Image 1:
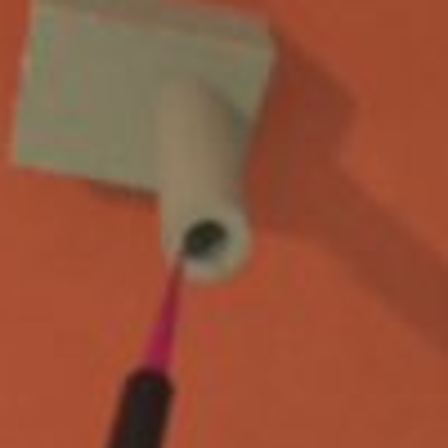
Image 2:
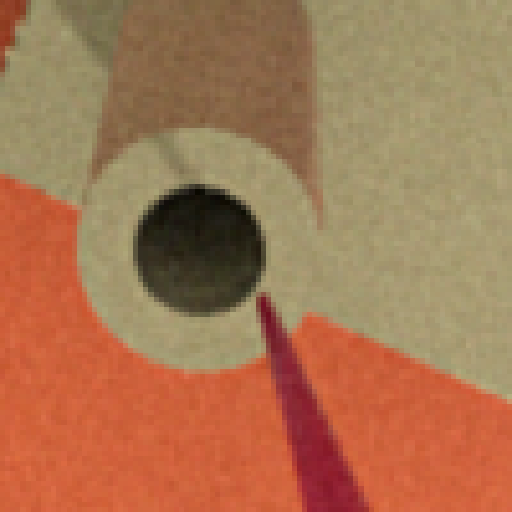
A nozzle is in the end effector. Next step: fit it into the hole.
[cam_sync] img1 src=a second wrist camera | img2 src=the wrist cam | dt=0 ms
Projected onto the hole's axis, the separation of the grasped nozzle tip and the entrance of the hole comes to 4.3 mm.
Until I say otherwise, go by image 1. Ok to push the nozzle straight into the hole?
No. Tilt the nozzle's rear end 8.7 deg to the right and 6.1 deg away from the viewer, pivoting on its tip. Shift the nozzle 4.3 mm to the right and 1.8 mm away from the viewer. Then push it straight in.
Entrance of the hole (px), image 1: (206, 241)
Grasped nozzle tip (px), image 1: (183, 248)
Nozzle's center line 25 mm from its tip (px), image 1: (168, 311)
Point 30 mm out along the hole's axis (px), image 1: (219, 329)
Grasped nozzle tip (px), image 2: (263, 300)
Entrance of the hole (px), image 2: (199, 251)
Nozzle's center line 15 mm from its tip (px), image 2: (296, 396)
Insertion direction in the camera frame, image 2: [-0.05, -0.49, 0.87]
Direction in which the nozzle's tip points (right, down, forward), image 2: [-0.19, -0.58, 0.79]
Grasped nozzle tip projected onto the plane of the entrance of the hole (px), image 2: (263, 281)
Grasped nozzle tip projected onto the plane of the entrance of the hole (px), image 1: (182, 236)
